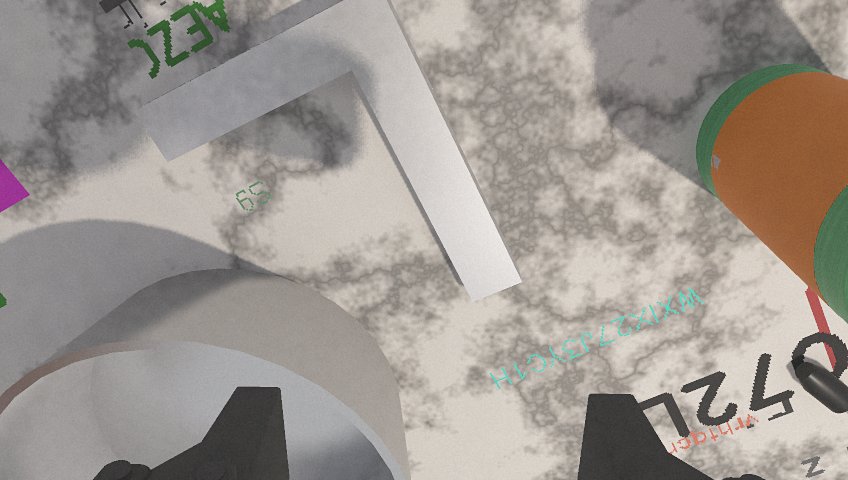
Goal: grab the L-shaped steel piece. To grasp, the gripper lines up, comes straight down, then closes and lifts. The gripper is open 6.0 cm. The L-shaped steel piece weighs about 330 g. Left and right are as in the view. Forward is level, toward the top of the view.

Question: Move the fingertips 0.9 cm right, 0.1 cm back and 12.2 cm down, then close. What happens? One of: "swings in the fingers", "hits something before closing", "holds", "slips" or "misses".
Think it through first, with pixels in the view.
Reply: Open fingertips: (380, 211) and (544, 214)
Their height above the table: 0.5 cm
Way in: clear.
The fingers overlap it by 0.6 cm from their tips.
Width at the pads: 3.3 cm
Once gripped, the pads press on it head-on.
Weight: about 330 g
Center of mass: (360, 128), 4.7 cm horizontally from the middle of where it's gripped
The pads can hold that.
Answer: holds
